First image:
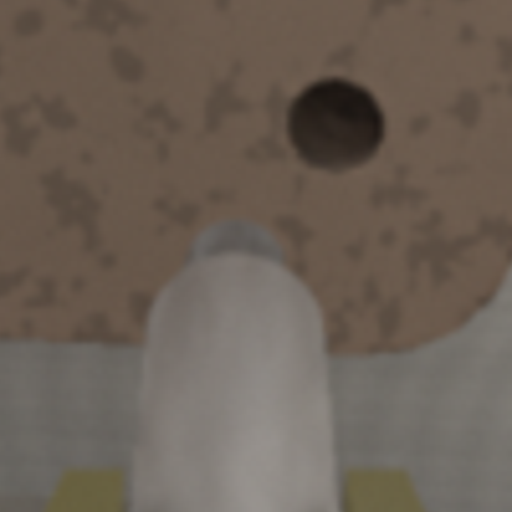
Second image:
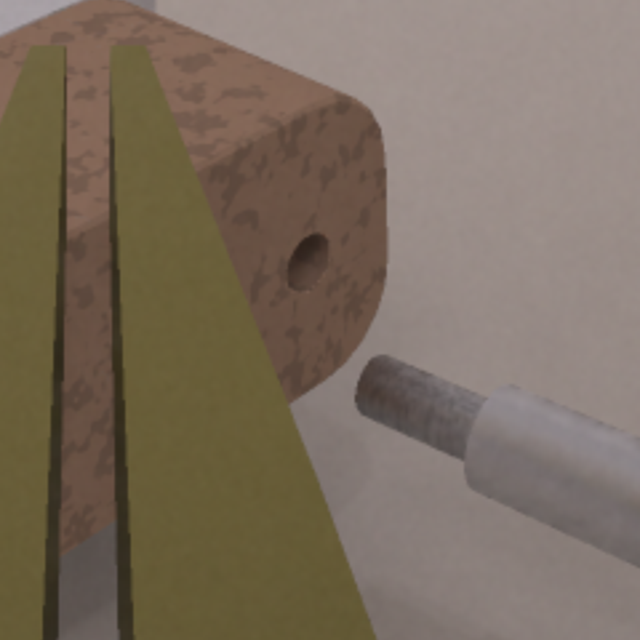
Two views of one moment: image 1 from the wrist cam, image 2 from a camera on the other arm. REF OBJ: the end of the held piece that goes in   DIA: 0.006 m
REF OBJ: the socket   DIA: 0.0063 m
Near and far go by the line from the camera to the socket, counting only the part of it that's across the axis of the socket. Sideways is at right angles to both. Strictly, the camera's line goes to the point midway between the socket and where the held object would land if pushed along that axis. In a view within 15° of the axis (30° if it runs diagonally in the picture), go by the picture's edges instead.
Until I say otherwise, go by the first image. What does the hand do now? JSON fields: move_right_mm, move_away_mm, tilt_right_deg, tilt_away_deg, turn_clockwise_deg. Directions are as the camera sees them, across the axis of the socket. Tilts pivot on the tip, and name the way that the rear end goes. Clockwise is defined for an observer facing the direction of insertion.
{"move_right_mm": 2.5, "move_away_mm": -6.8, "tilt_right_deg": -7, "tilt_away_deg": 3, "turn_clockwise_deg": 0}
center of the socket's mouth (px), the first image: (335, 126)
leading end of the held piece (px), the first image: (235, 266)
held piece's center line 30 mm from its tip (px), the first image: (235, 451)
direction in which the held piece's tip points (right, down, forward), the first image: [0.00, -0.27, 0.96]
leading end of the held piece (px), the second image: (372, 384)
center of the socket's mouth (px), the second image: (309, 263)
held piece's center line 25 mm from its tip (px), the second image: (618, 492)
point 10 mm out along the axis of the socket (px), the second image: (386, 303)
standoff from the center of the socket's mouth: 12 mm
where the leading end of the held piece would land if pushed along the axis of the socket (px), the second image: (278, 330)
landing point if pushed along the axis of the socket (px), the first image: (260, 206)
